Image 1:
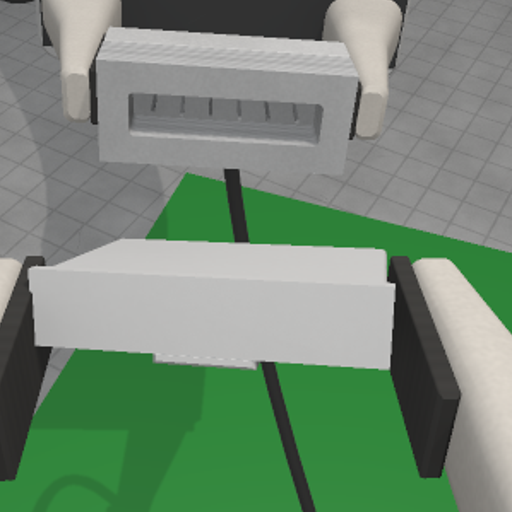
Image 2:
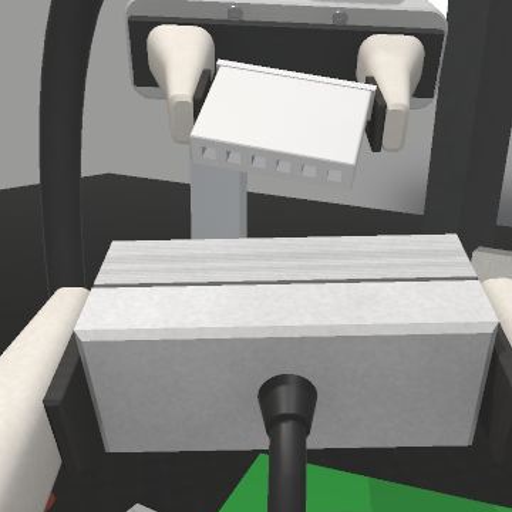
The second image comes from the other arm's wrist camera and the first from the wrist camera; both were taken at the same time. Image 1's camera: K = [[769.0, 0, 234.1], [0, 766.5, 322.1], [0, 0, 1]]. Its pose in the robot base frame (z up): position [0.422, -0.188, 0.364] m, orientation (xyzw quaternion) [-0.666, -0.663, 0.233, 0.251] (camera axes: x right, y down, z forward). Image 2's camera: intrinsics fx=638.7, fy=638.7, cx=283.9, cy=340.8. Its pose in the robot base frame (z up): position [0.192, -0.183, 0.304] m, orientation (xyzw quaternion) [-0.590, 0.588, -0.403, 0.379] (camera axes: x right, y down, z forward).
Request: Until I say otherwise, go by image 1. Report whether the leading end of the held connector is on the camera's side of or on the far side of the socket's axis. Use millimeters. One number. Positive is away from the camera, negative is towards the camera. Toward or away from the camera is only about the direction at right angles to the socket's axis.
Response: 0
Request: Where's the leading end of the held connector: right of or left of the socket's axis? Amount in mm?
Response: 3 mm right
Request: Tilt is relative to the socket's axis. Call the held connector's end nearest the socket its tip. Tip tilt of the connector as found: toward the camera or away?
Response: As found, the tip is tilted 23° away from the camera.
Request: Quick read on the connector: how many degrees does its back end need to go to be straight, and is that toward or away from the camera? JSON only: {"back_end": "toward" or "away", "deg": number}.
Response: {"back_end": "away", "deg": 23}
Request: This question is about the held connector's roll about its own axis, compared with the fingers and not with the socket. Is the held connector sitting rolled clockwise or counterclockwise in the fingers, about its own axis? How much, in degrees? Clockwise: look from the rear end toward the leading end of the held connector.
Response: 1° clockwise
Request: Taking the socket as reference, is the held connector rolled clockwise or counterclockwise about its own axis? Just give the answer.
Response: Counterclockwise
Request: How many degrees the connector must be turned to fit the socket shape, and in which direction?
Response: 5° clockwise
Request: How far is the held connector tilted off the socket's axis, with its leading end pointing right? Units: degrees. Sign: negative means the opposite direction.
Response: 11
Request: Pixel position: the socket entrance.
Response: (225, 120)
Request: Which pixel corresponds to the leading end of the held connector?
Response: (247, 272)
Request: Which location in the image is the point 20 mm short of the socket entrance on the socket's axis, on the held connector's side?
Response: (226, 161)
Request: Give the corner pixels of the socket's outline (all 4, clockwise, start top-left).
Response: (127, 92), (324, 104), (318, 146), (128, 135)
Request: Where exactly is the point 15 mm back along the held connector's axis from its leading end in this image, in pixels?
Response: (227, 293)
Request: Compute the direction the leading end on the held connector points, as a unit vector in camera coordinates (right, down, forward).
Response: [0.19, -0.24, 0.95]
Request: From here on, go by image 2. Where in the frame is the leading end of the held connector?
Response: (270, 164)
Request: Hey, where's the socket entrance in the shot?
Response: (285, 297)
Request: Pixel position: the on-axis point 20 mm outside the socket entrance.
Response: (284, 239)
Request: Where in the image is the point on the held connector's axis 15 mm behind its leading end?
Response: (284, 122)
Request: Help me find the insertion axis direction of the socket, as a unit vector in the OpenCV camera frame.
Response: [0.01, 0.60, -0.80]
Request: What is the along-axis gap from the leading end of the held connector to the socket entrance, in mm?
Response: 58
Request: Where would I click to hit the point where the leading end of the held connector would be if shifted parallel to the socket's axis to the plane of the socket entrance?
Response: (268, 298)
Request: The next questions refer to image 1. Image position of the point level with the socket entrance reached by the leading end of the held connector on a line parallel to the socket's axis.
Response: (238, 121)
